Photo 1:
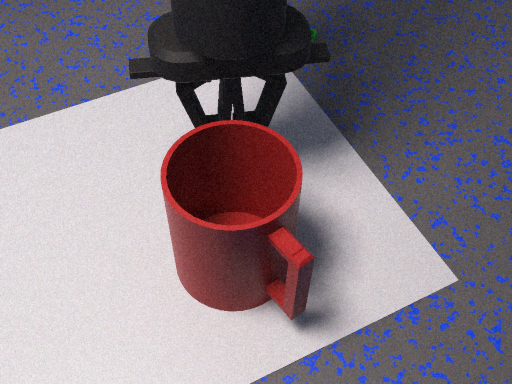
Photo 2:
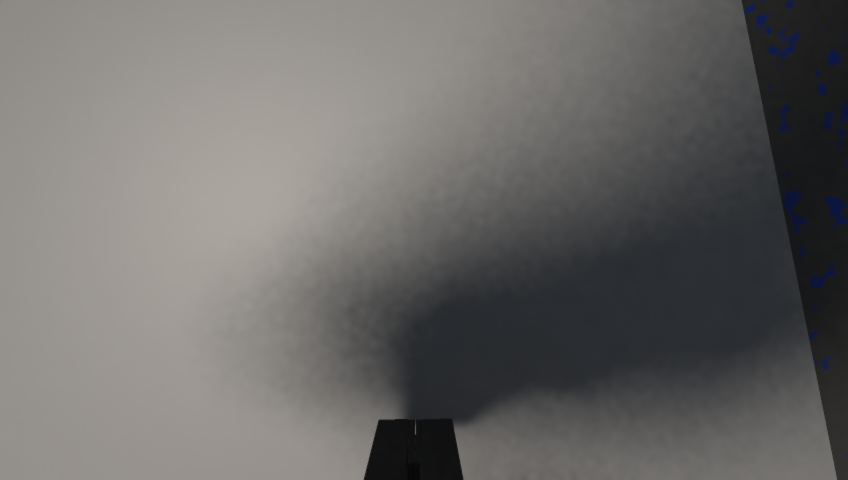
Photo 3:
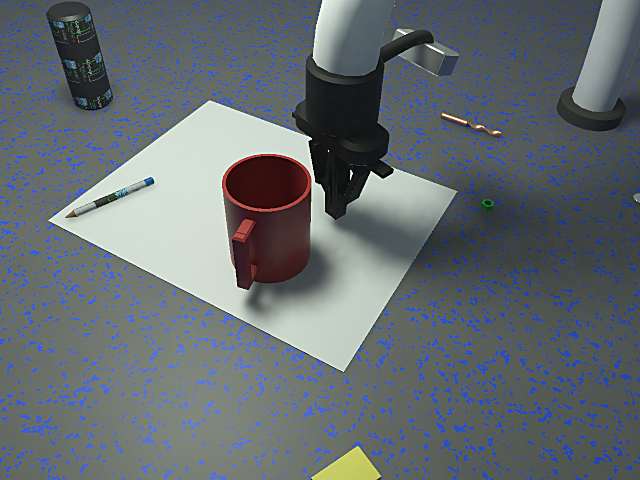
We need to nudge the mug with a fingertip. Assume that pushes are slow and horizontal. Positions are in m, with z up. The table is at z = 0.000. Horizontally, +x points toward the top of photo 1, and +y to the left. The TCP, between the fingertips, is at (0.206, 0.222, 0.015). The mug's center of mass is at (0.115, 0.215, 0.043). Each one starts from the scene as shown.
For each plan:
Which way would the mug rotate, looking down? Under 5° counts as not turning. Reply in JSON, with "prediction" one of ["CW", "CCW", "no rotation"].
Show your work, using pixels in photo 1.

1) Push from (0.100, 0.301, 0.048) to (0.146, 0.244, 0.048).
Center of mass: (238, 231)
Path: (106, 244) to (198, 189)
Looking along the push, its line passes 0.042 m left of the center of mass.
Pushing on the left turns it clockwise.
Answer: {"prediction": "CW"}

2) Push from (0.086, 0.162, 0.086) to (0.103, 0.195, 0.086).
Center of mass: (238, 231)
Path: (327, 233) to (270, 209)
Looking along the push, its line passes 0.002 m left of the center of mass.
That leaves almost no lever to turn it.
Answer: {"prediction": "no rotation"}
